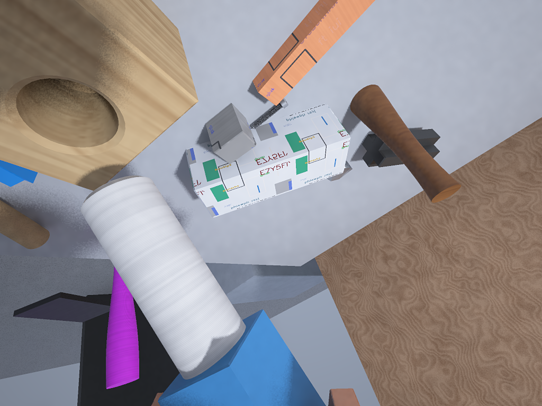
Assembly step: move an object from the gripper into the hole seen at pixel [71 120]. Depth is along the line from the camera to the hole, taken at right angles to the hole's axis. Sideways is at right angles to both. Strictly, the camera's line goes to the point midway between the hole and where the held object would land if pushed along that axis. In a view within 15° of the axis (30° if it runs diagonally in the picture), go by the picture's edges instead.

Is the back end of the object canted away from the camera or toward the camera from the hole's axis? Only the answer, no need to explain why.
away
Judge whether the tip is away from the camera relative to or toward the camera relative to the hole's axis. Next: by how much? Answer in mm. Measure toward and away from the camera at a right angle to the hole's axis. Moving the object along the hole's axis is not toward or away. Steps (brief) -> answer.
Tip at [116, 192], hole at [71, 120]
Gap along the axis ≈ 14.0 mm
Pushed straight in, it lands at [116, 164]
Its miss has a component of 36.5 px away from the camera
Scale that way ≈ 2.08 px/mm
Offset = 36.5 / 2.08 = 17.5 mm
So: 17.5 mm away
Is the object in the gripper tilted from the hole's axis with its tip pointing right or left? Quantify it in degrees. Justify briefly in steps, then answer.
Tip at [116, 192]
50 mm back along its center line: [189, 308]
If it were straight, that would be at [117, 337]
The difference has a component of 80.8 px right
At about 3.52 px/mm, that's 80.8 / 3.52 = 23.0 mm
Its back end leans asin(23.0 / 50) = 27° that way, so its tip points left
So: 27 deg left
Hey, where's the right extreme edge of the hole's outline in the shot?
[118, 129]
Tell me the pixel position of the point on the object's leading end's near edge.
[122, 177]
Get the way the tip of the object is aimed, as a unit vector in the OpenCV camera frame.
[-0.56, -0.83, 0.06]
